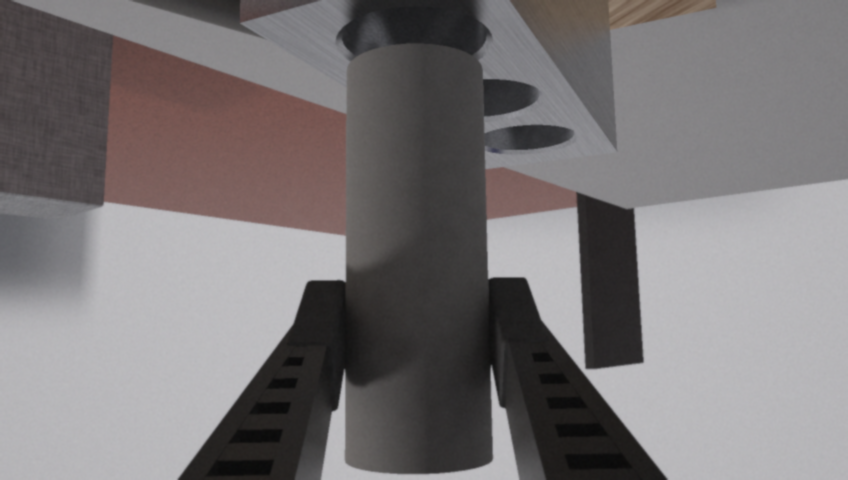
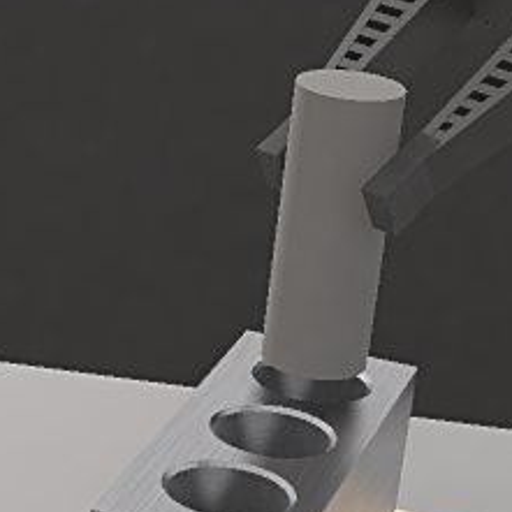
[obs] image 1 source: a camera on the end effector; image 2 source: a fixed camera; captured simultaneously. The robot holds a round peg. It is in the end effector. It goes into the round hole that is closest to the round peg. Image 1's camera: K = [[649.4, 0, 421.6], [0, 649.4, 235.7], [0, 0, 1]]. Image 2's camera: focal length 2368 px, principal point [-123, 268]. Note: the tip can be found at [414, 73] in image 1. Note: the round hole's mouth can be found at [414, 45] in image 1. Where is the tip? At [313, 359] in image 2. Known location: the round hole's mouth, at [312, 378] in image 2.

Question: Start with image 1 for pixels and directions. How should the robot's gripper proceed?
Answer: It's lined up and straight, so guide it straight in.
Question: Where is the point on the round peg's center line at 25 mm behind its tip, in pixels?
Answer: [415, 184]
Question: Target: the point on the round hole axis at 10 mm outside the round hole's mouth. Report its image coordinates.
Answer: [414, 88]
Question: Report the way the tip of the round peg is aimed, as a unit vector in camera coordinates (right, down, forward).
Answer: [-0.01, -0.99, 0.14]
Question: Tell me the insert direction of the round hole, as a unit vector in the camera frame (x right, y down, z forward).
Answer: [-0.01, -0.99, 0.14]
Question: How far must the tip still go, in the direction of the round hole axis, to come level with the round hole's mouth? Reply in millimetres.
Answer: 6.2 mm
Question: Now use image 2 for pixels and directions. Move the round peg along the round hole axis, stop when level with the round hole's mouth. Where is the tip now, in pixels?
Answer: [310, 379]
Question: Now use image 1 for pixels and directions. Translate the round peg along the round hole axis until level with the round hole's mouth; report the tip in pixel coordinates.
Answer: [414, 46]
